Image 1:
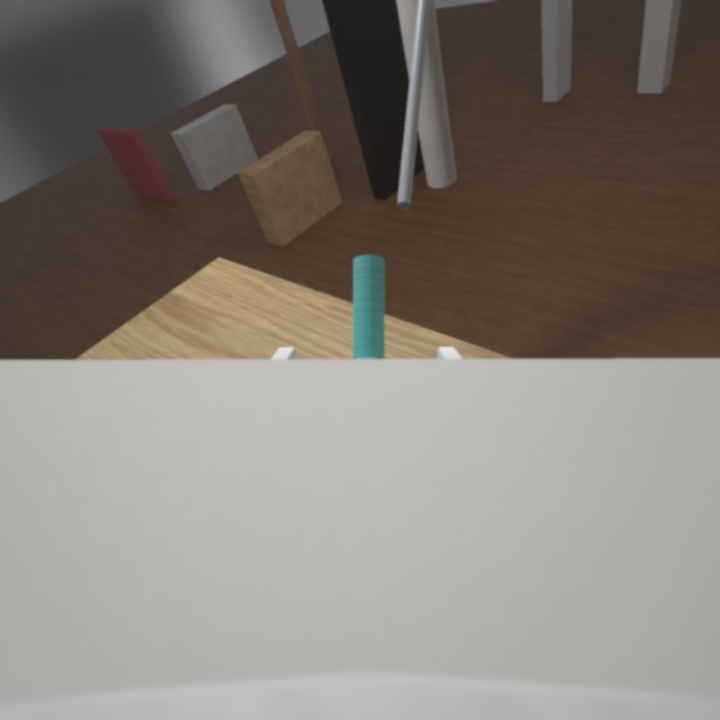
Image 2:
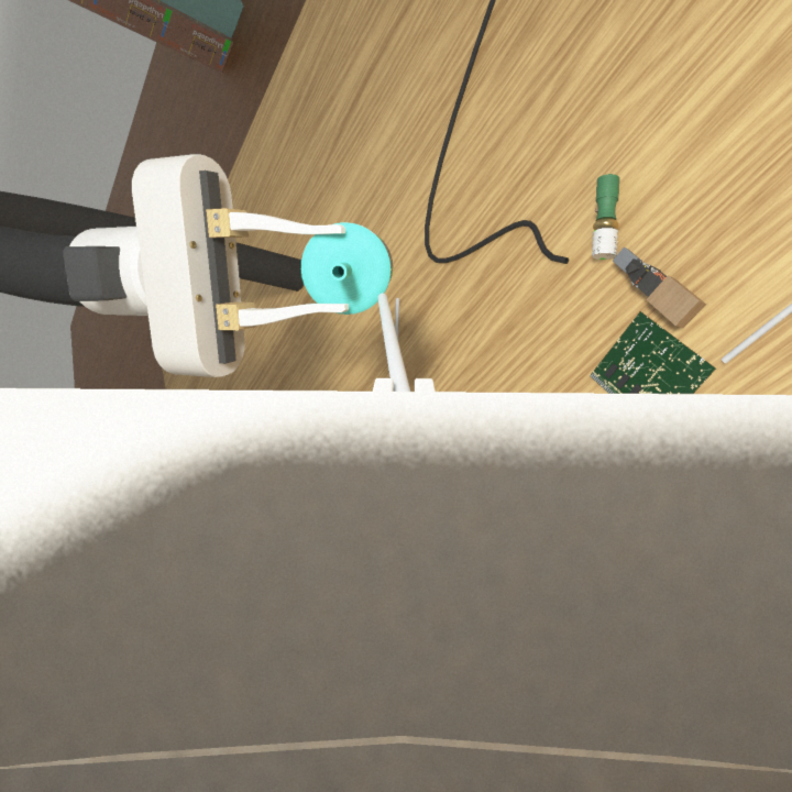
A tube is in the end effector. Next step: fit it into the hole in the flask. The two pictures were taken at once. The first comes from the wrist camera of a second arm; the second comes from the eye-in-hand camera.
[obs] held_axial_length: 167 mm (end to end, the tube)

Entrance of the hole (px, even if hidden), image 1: [369, 260]
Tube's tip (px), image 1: [403, 205]
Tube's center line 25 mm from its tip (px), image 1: [409, 144]
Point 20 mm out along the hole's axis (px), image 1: [369, 199]
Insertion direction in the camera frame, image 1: [-0.01, 0.99, -0.14]
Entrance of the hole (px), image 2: [338, 271]
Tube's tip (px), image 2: [382, 298]
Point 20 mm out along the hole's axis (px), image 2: [333, 273]
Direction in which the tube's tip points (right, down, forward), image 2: [-0.08, -0.34, 0.94]
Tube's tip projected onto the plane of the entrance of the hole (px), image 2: [384, 293]
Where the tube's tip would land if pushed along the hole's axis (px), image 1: [404, 284]

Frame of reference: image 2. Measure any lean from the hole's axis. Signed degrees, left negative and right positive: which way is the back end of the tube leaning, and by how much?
+4.2°

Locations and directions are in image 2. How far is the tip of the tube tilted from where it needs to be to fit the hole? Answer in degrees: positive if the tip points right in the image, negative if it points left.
-4.2°

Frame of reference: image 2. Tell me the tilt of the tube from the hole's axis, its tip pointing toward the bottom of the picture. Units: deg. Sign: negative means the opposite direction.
-5.5

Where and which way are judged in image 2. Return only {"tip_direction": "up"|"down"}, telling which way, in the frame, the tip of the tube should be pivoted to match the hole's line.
{"tip_direction": "down"}

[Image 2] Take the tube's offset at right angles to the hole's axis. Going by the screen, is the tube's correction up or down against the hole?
The correction is up on the screen.

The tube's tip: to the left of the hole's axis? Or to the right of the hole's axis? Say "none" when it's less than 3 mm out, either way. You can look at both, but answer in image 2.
Right
